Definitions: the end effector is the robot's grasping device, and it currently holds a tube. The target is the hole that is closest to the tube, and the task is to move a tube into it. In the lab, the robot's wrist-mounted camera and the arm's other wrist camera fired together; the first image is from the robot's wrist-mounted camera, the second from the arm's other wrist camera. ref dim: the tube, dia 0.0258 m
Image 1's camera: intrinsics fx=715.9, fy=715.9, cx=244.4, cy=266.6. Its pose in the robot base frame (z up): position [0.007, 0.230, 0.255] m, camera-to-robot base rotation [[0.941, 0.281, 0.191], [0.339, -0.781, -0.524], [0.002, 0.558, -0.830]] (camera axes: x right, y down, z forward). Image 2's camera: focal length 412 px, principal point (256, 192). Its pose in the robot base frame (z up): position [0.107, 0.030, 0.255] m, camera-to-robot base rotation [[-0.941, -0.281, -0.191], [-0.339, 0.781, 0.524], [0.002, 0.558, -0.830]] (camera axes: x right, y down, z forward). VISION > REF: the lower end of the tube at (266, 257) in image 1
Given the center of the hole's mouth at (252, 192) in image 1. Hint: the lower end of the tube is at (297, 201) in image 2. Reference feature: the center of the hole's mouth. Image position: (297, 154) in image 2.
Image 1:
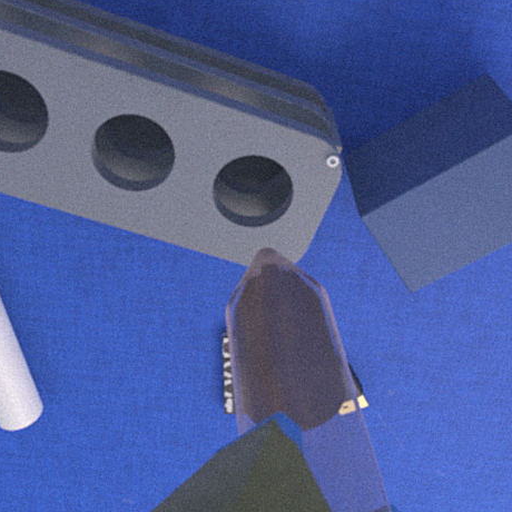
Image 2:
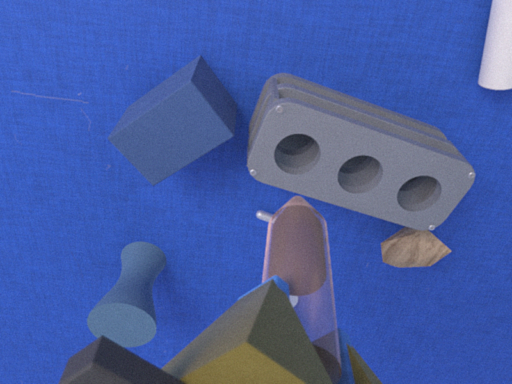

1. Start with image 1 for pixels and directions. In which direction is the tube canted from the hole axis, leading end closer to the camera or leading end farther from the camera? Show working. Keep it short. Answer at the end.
If it were straight, the tube would be seen about 33° from end-on
It's seen about 37° from end-on
Its back end leans 37 - 33 = 4° farther from the camera, so its leading end points closer to the camera
=> closer

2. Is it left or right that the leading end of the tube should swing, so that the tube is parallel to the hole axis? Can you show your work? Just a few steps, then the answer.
Leading end at (266, 257)
50 mm back along its center line: (293, 392)
If it were straight, that would be at (273, 384)
The difference has a component of 20.5 px right
At about 4.65 px/mm, that's 20.5 / 4.65 = 4.4 mm
Its back end leans asin(4.4 / 50) = 5° that way, so its leading end points left
=> right

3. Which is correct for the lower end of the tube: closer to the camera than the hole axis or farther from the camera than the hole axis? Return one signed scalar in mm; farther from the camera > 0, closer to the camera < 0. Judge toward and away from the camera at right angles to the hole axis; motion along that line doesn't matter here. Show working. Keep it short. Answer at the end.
Image 1: leading end at (266, 257), hole at (252, 192)
Image 2: leading end at (297, 201), hole at (297, 154)
Let g be the gap along the axis, d the offset away from image 1's camera, and s the offset to the right in image 1
s ≈ 3.4 mm
In image 1 it looks 17.6 mm out along the axis: 0.47 g + 0.88 d - 0.01 s = 17.6
In image 2 it looks 22.3 mm out along the axis: 0.49 g - 0.86 d - 0.14 s = 22.3
Solving: g = 42.1 mm, d = -2.5 mm
=> -2.5
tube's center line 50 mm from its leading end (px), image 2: (297, 271)
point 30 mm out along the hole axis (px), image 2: (302, 183)
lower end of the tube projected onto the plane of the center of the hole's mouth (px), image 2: (291, 158)
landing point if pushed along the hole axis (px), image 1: (263, 185)

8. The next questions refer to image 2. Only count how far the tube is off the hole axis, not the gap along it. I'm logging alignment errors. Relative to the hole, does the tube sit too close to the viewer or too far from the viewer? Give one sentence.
It sits too far from the viewer.

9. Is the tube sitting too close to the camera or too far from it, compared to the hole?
Too far
